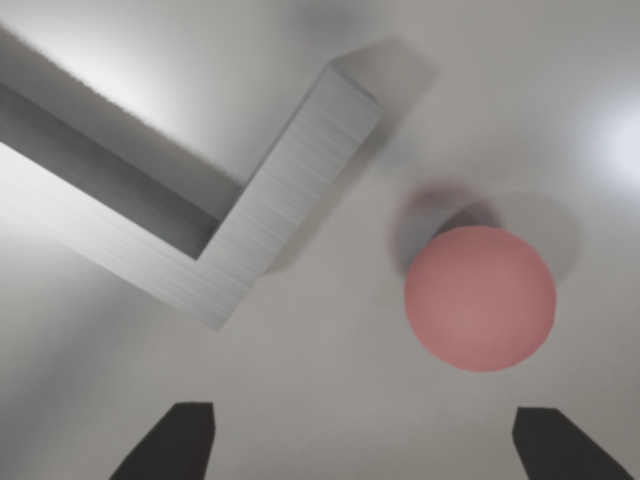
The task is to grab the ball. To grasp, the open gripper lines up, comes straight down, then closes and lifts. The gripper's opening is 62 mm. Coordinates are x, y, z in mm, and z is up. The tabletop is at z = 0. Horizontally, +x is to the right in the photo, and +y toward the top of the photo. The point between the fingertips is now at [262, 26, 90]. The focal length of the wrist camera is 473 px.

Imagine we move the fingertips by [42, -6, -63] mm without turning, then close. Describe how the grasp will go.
It's held firmly, and lifts cleanly.
